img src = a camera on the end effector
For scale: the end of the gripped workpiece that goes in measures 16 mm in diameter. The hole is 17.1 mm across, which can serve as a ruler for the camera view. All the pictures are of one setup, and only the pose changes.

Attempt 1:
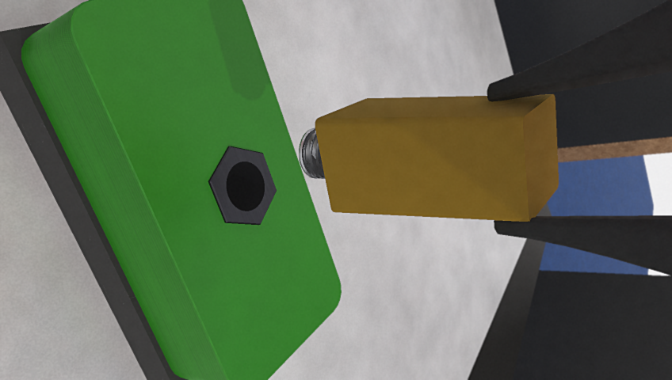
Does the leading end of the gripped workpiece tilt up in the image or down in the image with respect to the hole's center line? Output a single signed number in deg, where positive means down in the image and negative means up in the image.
-6
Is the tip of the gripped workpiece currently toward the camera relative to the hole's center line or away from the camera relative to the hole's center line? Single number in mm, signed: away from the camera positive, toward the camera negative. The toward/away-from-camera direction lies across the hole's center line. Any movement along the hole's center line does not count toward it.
2.1
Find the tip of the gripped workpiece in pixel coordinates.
(314,153)
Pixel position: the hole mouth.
(246,186)
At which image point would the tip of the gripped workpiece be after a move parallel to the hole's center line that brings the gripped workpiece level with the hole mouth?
(247,162)
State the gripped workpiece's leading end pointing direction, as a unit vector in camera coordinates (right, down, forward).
[-0.79, -0.05, 0.61]
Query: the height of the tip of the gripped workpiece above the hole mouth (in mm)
30.7

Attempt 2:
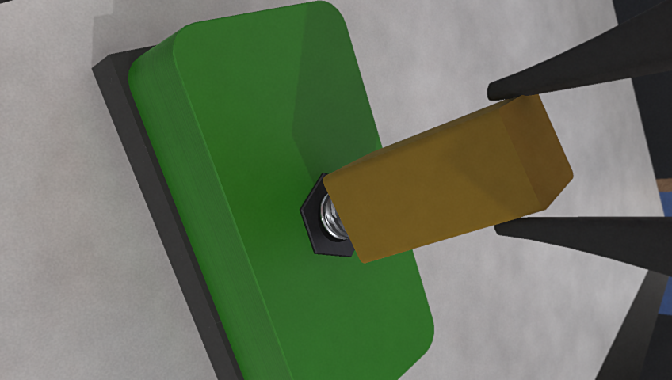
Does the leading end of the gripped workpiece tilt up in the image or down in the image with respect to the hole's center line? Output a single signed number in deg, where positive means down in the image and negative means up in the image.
13
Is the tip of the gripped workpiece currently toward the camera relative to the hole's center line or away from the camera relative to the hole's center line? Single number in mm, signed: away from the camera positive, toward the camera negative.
-2.6
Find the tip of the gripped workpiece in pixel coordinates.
(337,215)
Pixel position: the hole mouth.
(338,215)
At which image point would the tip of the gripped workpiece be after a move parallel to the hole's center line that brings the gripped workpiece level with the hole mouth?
(332,215)
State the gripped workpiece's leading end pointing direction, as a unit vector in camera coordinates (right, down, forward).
[-0.66, 0.27, 0.70]
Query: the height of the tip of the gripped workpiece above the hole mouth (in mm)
2.7

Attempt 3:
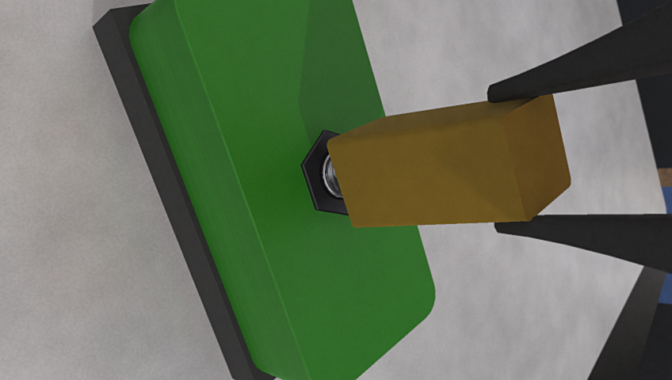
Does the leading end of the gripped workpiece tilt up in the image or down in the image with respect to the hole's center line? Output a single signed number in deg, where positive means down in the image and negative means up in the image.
0
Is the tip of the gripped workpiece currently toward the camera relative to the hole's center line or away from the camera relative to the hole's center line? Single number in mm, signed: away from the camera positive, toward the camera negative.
0.0
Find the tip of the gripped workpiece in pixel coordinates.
(339,173)
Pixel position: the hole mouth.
(339,173)
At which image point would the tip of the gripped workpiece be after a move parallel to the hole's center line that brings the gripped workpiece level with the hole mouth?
(339,173)
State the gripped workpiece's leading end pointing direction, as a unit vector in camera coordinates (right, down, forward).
[-0.65, 0.04, 0.76]
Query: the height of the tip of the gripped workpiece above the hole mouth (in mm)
0.2

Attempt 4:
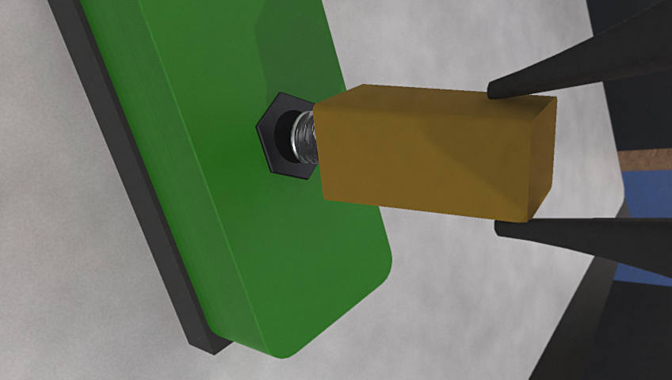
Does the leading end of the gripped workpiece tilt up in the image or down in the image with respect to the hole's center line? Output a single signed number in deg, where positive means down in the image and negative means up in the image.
-10
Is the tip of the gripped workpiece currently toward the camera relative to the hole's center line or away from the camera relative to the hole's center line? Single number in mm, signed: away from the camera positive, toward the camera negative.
-5.0
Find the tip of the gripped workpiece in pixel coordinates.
(306,136)
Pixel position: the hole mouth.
(295,136)
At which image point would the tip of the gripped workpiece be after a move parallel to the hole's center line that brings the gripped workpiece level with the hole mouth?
(283,139)
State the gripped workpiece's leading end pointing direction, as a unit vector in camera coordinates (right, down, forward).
[-0.83, -0.13, 0.55]
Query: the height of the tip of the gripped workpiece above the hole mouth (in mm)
10.9
